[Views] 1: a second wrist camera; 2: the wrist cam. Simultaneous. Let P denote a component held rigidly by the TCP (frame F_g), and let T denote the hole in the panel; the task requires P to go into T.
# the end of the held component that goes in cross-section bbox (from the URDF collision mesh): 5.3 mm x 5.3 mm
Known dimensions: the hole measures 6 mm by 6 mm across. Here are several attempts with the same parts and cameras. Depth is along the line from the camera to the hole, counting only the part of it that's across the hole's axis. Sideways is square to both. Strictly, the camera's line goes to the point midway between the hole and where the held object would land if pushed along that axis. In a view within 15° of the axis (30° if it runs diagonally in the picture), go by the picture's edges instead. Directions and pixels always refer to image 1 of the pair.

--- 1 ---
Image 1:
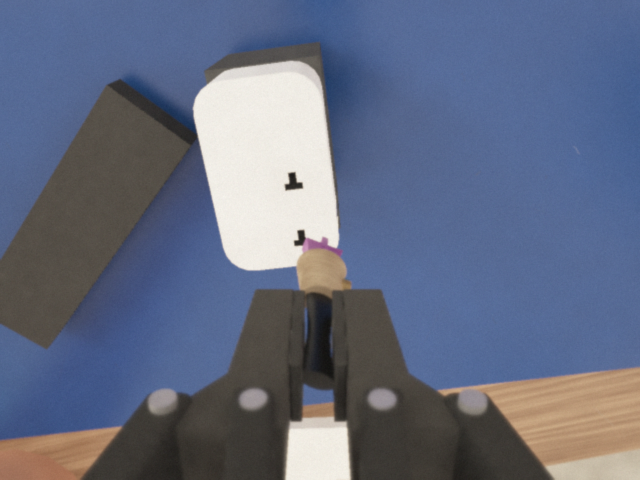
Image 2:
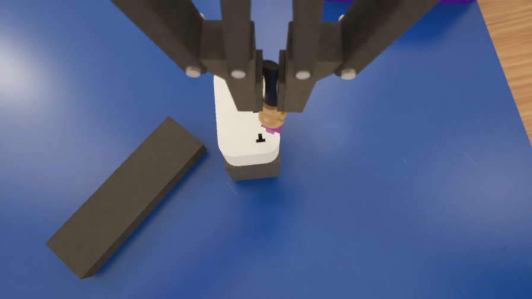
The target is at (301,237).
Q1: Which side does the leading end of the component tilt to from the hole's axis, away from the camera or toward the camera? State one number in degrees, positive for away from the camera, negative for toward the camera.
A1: 2

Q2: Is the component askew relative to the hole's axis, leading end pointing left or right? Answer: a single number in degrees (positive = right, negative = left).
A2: 1
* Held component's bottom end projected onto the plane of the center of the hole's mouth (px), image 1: (322,231)

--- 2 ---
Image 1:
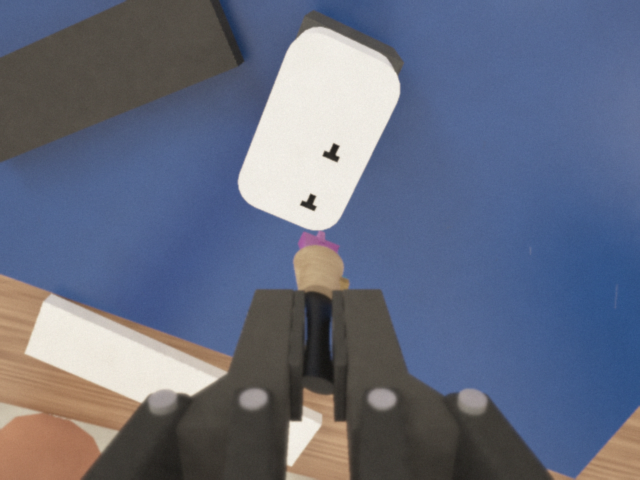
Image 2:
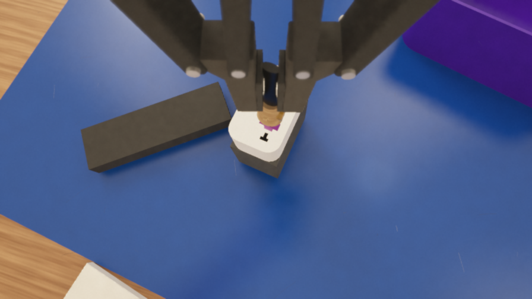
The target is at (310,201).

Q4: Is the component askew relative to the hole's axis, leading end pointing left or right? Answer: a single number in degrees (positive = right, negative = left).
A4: -3
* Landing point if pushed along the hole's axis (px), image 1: (322,206)

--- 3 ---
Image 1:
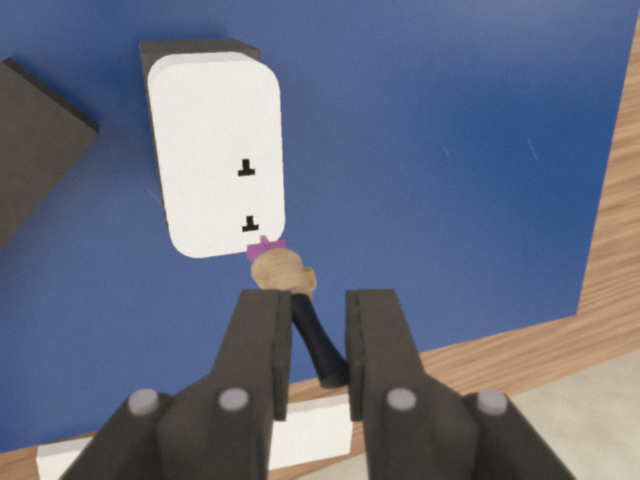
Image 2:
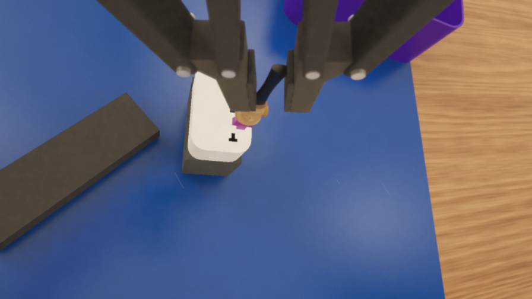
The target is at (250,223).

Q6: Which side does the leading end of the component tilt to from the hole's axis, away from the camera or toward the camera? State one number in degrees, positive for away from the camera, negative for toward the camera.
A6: 0

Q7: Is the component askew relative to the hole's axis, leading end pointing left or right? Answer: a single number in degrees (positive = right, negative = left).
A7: 0
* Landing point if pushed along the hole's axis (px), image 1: (250,219)

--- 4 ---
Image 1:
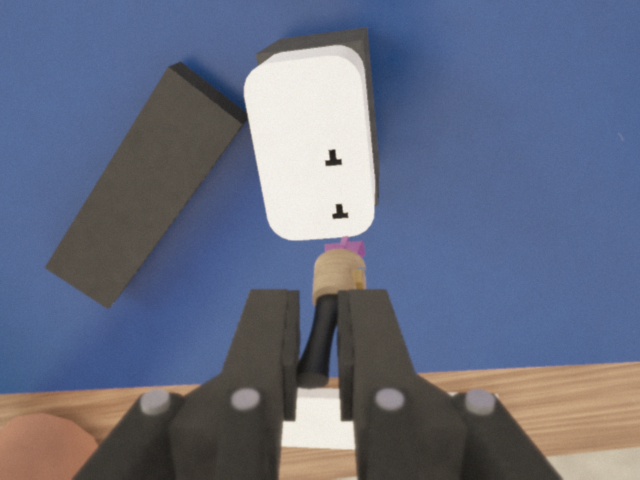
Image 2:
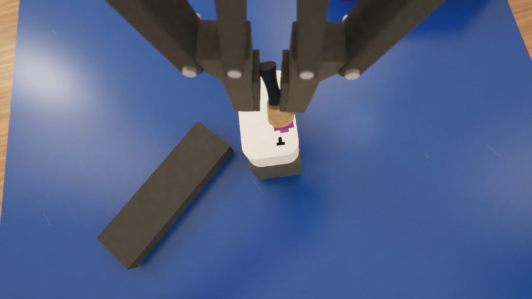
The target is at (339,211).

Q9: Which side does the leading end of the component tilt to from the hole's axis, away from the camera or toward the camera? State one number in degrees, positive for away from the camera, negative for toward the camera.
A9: 3

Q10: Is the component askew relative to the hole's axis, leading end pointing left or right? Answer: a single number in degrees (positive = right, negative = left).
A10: 3
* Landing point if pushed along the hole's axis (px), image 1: (351,210)

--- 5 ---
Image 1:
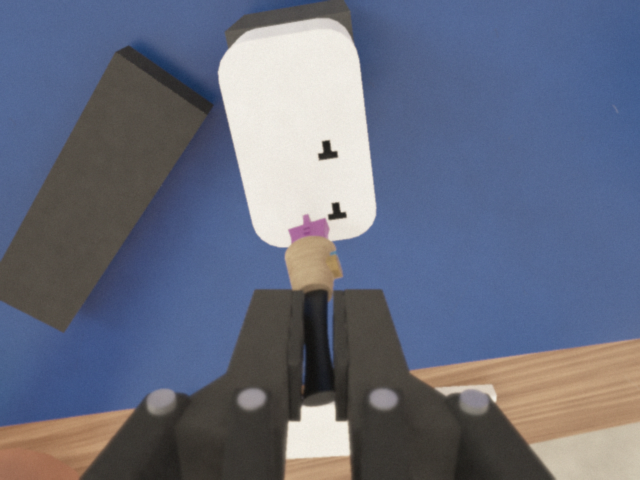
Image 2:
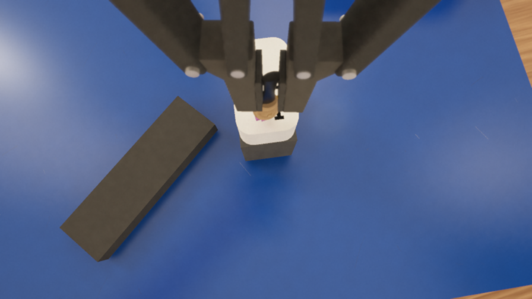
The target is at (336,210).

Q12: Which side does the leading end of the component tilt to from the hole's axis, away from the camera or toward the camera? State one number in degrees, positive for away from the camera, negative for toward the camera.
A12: -6

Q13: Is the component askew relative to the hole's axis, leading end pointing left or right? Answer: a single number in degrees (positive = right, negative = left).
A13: -3
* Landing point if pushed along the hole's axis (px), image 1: (308,216)
